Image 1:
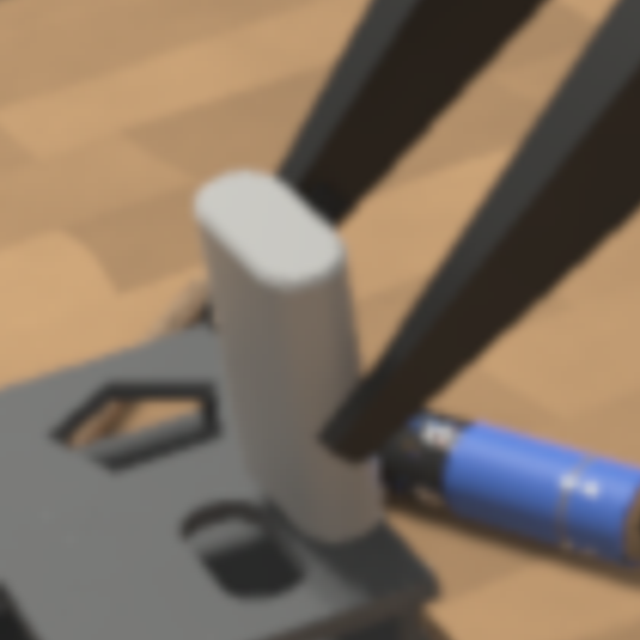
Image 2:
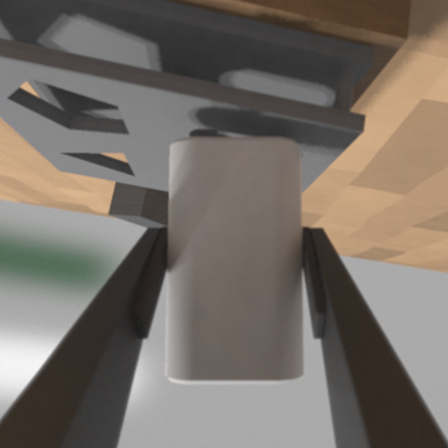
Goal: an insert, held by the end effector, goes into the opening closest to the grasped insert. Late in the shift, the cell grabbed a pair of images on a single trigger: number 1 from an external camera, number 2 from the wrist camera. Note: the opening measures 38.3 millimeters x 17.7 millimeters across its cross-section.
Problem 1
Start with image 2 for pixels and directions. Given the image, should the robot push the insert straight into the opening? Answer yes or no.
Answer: No. Swing the insert's rear end 10° to the left and 4° toward the viewer, pivoting on its tip. Turn it 7° clockwise, as seen from its rear end. Move the insert 3 mm to the right and 17 mm away from the viewer. Then slide it straight in.
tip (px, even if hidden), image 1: (311,485)
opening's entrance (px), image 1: (242,548)
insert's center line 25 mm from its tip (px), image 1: (295,390)
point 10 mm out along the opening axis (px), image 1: (235,506)
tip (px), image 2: (235,144)
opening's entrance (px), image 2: (246,145)
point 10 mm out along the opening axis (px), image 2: (241,174)
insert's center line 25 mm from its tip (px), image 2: (235,229)
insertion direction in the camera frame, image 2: [0.16, -0.97, 0.20]
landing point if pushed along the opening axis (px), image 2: (239,124)
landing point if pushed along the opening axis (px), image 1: (315,512)

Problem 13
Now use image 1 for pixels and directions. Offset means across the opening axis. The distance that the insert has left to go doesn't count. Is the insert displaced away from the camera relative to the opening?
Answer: Yes

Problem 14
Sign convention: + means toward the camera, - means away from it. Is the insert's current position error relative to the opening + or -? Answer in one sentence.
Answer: The error is -.
